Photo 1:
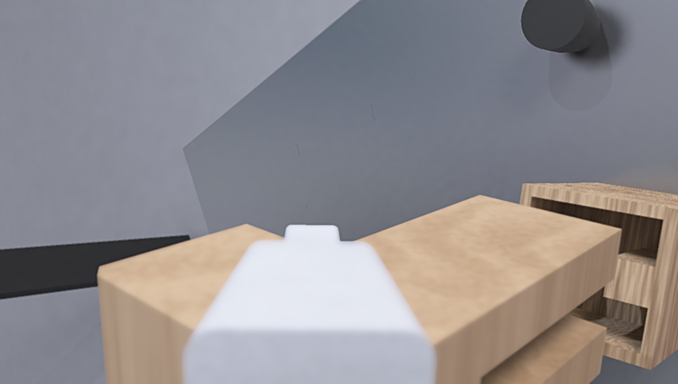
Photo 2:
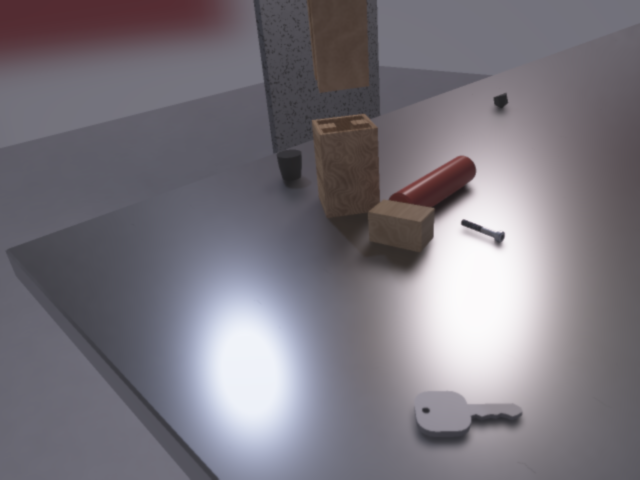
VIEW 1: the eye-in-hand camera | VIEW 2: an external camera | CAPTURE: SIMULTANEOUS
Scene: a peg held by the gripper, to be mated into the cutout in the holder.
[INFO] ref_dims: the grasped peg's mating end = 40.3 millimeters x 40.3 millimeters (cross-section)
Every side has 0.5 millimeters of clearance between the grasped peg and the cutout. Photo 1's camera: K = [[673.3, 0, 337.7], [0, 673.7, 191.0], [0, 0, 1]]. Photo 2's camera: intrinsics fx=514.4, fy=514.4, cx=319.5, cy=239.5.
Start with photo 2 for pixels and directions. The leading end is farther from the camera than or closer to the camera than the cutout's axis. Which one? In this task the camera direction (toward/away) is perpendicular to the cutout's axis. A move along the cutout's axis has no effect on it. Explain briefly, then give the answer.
Photo 2: leading end at (340, 80), cutout at (343, 123)
Photo 1: leading end at (537, 280), cutout at (583, 271)
Let g be the gap along the axis, d the offset away from photo 2's camera, and s the offset to the right in photo 2
s ≈ 0.1 mm
In photo 2 it looks 35.6 mm out along the axis: 0.96 g + 0.26 d = 35.6
In photo 1 it looks -1.0 mm across the axis (down is positive): -0.77 d + 0.63 s = -1.0
Solving: g = 36.7 mm, d = 1.4 mm
=> farther
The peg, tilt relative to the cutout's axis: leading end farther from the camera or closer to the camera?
farther
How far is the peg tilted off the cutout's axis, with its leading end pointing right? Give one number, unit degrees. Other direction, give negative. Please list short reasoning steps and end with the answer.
Leading end at (340, 80)
50 mm back along its center line: (336, 17)
If it were straight, that would be at (336, 15)
The difference has a component of 0.2 px left
At about 1.28 px/mm, that's 0.2 / 1.28 = 0.2 mm
Its tail end leans asin(0.2 / 50) = 0° that way
=> 0
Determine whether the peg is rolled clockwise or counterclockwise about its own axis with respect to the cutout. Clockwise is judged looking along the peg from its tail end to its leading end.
clockwise
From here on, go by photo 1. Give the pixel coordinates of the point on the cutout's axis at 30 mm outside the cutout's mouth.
(545, 282)
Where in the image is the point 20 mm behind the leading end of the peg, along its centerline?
(500, 302)
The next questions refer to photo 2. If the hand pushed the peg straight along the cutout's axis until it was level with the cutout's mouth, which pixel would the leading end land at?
(343, 123)
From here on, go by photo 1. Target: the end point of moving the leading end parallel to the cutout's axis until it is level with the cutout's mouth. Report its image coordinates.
(584, 267)
